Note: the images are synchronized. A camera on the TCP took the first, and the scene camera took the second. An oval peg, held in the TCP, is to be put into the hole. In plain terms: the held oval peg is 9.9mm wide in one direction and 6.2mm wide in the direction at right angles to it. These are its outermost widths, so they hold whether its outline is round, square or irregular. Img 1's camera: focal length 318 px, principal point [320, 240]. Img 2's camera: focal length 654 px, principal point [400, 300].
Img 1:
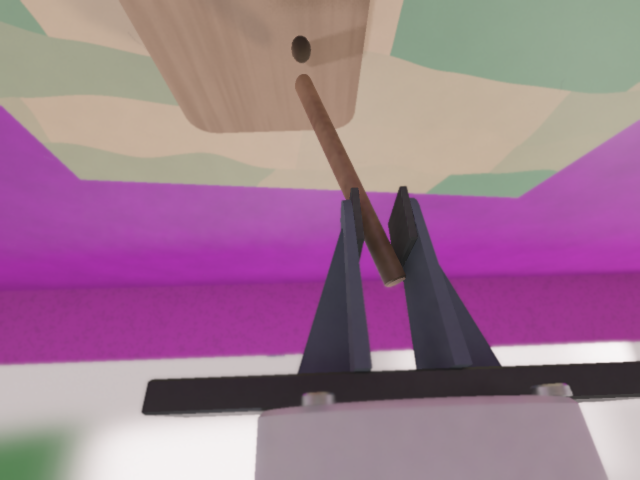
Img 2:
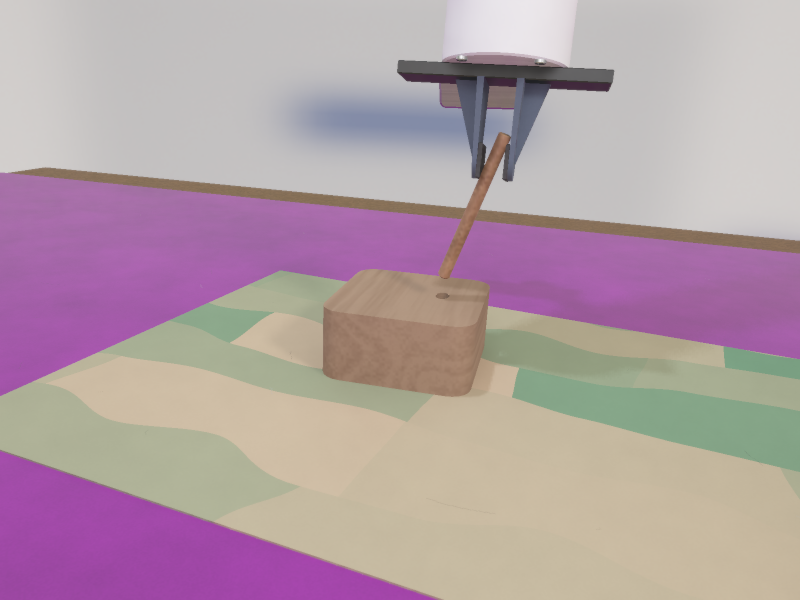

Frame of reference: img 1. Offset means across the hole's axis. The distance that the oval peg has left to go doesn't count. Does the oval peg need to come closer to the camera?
Yes.
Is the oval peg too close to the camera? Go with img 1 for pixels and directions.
No.
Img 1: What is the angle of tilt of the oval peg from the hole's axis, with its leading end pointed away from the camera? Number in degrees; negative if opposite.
1.5
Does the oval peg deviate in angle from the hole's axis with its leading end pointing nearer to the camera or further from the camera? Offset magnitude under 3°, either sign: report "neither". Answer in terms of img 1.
neither
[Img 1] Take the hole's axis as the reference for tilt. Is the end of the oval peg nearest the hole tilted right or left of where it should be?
left
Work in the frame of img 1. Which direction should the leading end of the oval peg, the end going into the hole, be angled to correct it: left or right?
right
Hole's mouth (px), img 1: [301, 50]
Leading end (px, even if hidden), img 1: [303, 84]
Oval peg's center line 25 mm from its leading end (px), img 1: [329, 140]
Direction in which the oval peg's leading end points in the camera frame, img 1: [-0.35, -0.88, 0.33]
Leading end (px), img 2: [443, 275]
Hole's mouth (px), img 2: [442, 295]
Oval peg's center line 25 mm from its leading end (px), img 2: [463, 230]
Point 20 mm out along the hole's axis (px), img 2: [445, 258]
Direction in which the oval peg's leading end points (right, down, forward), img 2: [-0.36, 0.86, 0.36]
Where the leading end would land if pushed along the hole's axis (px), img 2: [441, 297]
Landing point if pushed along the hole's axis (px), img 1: [302, 59]
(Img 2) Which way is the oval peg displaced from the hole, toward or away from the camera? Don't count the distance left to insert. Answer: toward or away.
toward
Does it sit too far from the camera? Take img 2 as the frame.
No.
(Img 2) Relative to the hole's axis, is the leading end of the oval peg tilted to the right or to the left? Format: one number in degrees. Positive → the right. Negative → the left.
-18.5
